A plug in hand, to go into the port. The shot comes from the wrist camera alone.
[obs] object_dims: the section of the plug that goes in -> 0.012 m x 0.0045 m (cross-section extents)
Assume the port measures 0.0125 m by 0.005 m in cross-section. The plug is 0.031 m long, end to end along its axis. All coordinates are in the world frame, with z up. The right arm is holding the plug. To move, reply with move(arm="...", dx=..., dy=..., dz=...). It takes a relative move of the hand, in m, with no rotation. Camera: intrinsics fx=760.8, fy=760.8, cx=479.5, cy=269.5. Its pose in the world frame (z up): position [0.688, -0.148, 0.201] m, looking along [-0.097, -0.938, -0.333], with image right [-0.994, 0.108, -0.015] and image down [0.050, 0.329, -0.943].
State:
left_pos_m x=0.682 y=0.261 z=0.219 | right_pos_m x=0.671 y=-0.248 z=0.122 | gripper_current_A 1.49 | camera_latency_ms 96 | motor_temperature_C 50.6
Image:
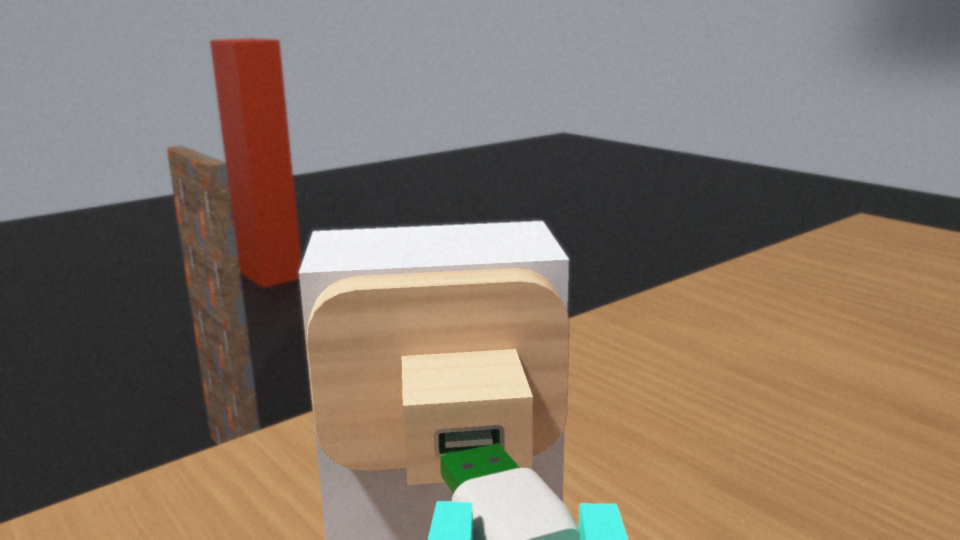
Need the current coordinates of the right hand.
x=0.671 y=-0.248 z=0.122
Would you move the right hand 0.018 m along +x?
move(arm="right", dx=0.018, dy=0.000, dz=0.000)
